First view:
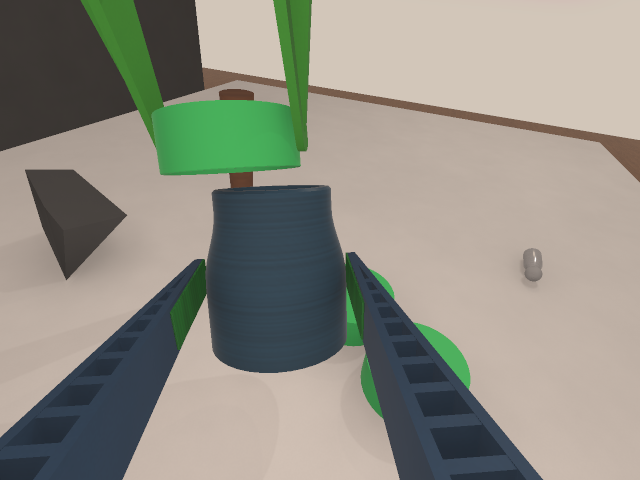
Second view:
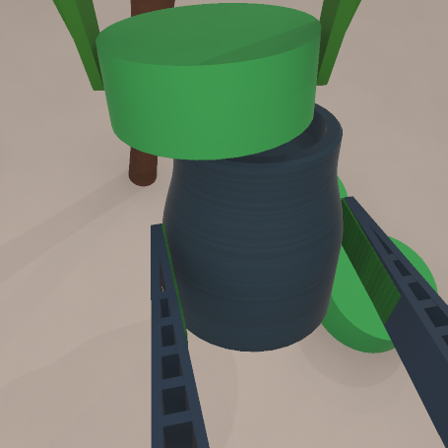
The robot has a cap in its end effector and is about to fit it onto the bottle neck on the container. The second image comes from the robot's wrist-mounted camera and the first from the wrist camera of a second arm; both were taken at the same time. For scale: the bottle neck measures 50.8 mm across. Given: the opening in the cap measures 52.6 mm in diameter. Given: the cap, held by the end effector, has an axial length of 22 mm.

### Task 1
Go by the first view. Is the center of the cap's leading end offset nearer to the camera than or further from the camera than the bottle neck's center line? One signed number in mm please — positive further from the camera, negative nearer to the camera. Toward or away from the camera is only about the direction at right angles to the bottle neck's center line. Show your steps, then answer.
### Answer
The first view: leading end at (233, 170), bottle neck at (272, 187)
The second view: leading end at (211, 112), bottle neck at (256, 123)
Let g be the gap along the axis, d the offset away from the first view's camera, and s the offset to the right in the first view
s ≈ -15.5 mm
In the first view it looks 7.4 mm out along the axis: 1.0 g + 0.04 d = 7.4
In the second view it looks -12.3 mm across the axis (right is positive): -0.43 d + 0.9 s = -12.3
Solving: g = 7.6 mm, d = -3.8 mm
Answer: -3.8
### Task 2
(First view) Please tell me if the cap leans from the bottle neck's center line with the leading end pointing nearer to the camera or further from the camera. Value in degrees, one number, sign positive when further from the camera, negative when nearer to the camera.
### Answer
-1
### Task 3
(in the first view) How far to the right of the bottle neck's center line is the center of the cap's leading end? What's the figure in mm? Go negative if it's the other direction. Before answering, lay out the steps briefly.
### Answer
Leading end at (233, 170), bottle neck at (272, 187)
Gap along the axis ≈ 7.6 mm
Pushed straight on, it lands at (235, 189)
Its miss has a component of 37.3 px to the left
Scale that way ≈ 2.4 px/mm
Offset = 37.3 / 2.4 = 15.5 mm
Answer: -15.5
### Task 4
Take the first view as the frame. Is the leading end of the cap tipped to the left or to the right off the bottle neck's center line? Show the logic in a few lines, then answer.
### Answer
Leading end at (233, 170)
20 mm back along its center line: (228, 119)
If it were straight, that would be at (229, 119)
The difference has a component of 1.5 px to the left
At about 2.58 px/mm, that's 1.5 / 2.58 = 0.6 mm
Its back end leans asin(0.6 / 20) = 2° that way, so its leading end points to the right
Answer: right
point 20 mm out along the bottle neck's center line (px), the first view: (269, 139)
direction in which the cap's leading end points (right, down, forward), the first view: [0.07, 0.98, 0.18]
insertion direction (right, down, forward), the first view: [0.03, 0.98, 0.20]
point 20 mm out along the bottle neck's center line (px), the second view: (259, 54)
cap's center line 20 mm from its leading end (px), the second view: (207, 35)
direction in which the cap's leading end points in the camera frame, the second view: [0.06, 0.78, 0.63]
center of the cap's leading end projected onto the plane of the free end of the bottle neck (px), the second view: (212, 137)
